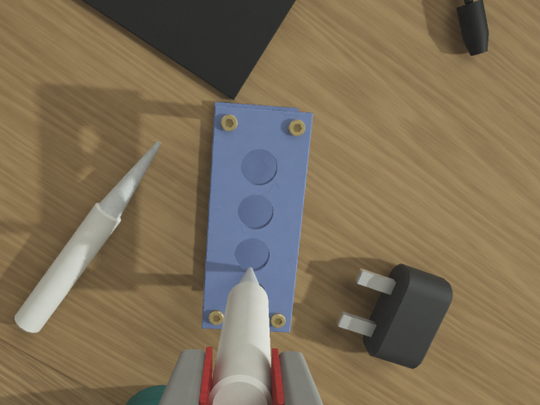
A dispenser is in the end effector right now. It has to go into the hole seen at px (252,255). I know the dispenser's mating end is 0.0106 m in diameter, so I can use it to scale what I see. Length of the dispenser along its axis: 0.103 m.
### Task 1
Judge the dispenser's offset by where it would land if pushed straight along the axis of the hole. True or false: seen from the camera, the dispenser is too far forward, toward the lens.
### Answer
False
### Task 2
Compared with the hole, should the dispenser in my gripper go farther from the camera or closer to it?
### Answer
It should go closer to the camera.
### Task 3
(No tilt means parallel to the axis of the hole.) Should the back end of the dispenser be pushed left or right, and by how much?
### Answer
Right, 3.5°
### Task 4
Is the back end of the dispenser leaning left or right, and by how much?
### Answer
Left, 3.5°
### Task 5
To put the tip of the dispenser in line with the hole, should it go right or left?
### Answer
Right
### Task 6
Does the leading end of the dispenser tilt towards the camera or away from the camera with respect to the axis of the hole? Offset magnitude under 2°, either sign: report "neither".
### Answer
Away
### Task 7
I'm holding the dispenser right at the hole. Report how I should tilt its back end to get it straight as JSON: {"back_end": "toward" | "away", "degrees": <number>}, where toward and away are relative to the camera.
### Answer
{"back_end": "away", "degrees": 5.1}
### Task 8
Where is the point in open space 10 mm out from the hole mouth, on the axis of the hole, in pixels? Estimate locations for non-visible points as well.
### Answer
[253, 263]
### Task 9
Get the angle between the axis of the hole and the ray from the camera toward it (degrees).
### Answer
18.3°
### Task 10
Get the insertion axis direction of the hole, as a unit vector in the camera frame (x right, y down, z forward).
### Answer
[-0.05, -0.26, 0.96]
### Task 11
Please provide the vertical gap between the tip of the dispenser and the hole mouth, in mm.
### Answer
0 mm
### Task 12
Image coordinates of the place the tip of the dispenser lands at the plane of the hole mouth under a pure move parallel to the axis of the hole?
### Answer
[250, 269]
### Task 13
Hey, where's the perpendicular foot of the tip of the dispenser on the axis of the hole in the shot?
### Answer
[252, 255]
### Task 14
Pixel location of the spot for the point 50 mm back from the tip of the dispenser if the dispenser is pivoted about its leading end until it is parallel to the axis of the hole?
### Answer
[259, 326]
